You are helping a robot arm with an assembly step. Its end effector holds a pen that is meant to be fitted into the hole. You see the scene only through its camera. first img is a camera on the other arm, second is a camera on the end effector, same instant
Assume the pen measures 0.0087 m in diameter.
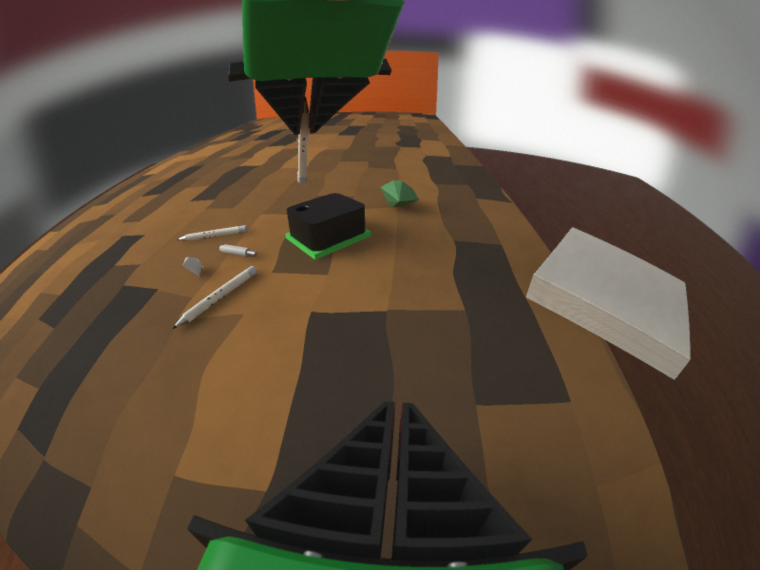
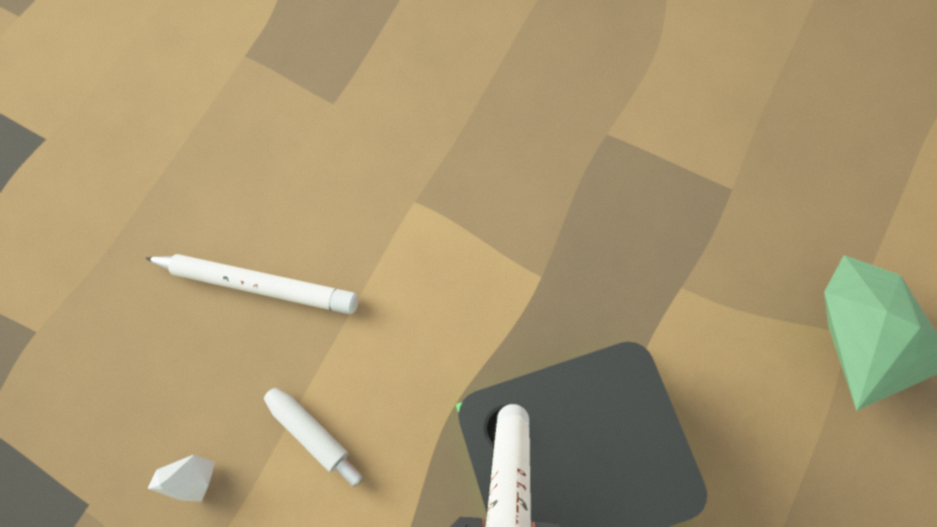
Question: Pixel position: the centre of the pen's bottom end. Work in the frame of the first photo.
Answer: (302, 181)
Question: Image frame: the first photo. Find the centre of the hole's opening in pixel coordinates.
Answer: (302, 208)
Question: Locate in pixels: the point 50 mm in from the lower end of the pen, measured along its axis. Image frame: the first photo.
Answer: (303, 141)
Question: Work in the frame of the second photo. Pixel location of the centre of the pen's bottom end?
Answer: (513, 418)
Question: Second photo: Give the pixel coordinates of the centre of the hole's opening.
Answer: (506, 428)
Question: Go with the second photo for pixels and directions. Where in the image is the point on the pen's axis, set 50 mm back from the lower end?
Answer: (509, 505)
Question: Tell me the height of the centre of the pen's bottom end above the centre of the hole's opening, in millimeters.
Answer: 29 mm
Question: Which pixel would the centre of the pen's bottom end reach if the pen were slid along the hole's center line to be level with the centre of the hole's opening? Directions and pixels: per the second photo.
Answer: (517, 425)
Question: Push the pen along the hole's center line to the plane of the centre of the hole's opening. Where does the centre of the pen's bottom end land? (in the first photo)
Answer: (305, 207)
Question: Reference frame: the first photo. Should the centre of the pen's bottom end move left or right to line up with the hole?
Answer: Left
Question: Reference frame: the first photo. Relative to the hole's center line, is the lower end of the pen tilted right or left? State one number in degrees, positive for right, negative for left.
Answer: -5
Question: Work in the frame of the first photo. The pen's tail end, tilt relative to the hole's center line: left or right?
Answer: Right
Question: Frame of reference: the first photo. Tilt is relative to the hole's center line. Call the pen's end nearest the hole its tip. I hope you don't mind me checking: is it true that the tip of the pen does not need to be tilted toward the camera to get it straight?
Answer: No
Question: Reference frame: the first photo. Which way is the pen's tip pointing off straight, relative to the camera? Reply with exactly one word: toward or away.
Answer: away
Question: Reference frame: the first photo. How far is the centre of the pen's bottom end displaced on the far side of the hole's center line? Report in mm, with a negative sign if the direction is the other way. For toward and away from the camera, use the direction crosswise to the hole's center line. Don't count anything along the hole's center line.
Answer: +1
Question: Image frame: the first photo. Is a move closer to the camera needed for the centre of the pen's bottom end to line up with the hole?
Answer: Yes
